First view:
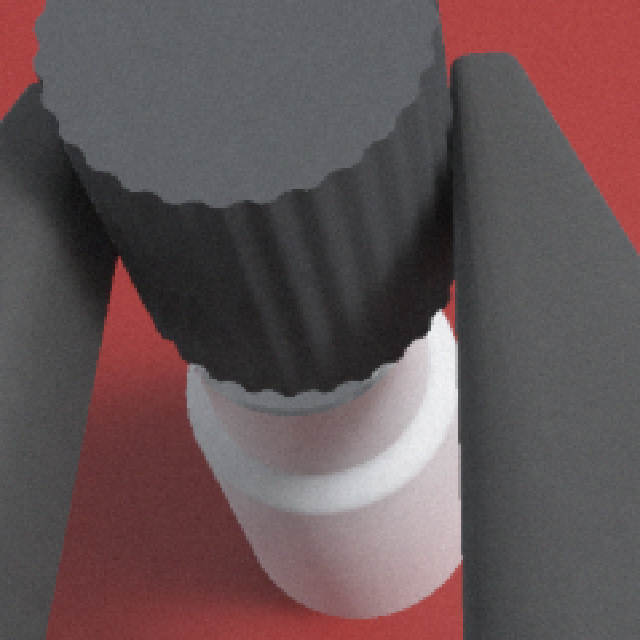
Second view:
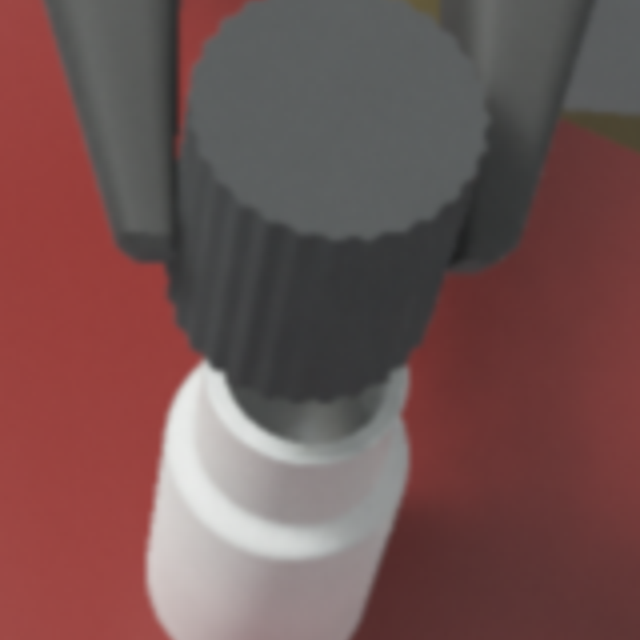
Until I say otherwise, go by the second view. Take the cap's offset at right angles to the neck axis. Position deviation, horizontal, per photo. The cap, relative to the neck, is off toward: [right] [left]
Left

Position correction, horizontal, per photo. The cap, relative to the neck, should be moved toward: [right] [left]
Right

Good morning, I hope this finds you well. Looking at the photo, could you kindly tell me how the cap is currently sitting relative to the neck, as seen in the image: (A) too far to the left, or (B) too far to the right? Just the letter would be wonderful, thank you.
A

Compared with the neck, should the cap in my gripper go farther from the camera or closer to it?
It should go closer to the camera.

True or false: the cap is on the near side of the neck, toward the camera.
False
